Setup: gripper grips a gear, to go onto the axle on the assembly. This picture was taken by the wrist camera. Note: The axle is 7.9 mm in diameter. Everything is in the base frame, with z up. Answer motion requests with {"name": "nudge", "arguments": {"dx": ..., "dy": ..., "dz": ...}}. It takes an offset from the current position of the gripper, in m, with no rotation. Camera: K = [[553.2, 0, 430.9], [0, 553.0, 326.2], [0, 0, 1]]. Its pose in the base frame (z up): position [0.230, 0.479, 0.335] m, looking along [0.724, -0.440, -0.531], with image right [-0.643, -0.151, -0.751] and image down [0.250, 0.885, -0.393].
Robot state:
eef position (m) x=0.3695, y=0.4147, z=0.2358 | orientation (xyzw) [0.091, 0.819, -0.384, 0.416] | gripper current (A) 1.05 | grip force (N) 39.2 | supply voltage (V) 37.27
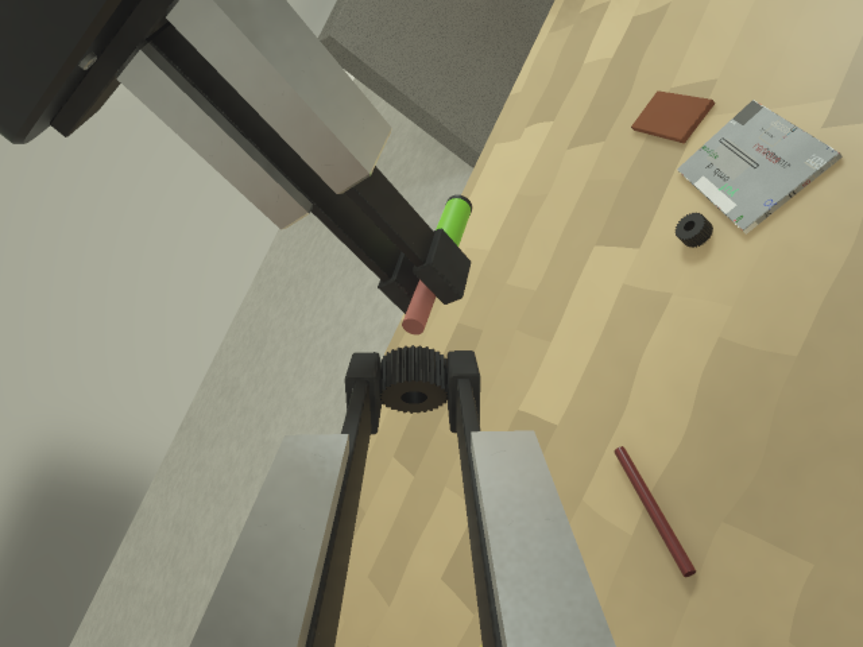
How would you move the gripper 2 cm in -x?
{"name": "nudge", "arguments": {"dx": -0.0200, "dy": 0.0000, "dz": 0.0000}}
